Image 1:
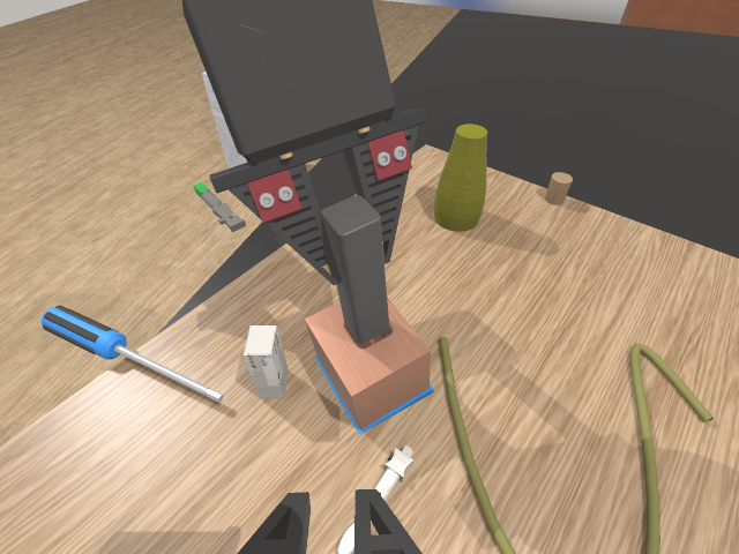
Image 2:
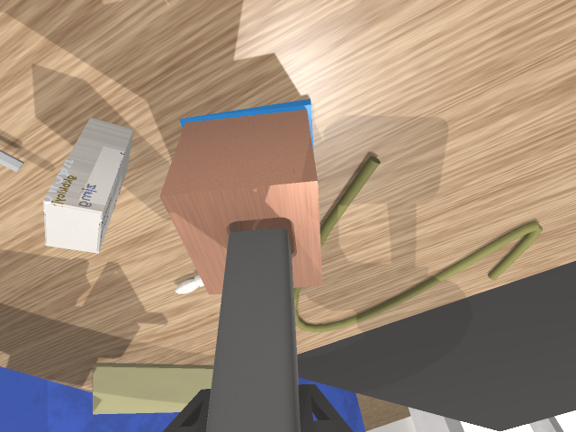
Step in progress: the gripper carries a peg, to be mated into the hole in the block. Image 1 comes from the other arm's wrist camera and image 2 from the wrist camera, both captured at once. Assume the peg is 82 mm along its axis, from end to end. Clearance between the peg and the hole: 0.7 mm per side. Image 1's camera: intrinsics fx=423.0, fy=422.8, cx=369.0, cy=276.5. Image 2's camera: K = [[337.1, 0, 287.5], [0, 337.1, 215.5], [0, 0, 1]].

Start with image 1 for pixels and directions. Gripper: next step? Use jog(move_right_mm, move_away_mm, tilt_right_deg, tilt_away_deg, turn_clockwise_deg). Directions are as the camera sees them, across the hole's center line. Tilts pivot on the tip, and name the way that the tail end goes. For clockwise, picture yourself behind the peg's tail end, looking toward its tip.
jog(0.5, 0.2, 0, 0, 0)
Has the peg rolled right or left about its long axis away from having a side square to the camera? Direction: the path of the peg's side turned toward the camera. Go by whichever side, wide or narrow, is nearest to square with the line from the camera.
Right
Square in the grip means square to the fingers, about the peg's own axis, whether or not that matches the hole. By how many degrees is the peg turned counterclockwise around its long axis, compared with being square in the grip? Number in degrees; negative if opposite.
+4.3
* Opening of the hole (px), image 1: (368, 327)
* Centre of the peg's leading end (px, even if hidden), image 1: (366, 324)
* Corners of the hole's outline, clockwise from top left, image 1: (342, 322), (374, 306), (394, 331), (361, 349)
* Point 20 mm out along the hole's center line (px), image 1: (364, 305)
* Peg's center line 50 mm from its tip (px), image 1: (357, 264)
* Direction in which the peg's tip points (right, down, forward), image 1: [0.08, 0.66, 0.75]
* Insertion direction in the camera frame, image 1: [0.08, 0.66, 0.75]
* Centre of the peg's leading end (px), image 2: (261, 247)
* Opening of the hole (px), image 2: (263, 241)
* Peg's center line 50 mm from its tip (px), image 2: (257, 401)
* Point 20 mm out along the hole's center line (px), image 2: (262, 289)
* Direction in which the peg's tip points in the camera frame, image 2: [-0.04, -0.72, 0.70]
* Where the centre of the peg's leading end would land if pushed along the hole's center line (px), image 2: (261, 241)
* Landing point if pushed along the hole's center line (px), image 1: (367, 327)
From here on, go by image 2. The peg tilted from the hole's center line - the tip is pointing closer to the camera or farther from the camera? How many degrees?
Closer, 0.1 deg
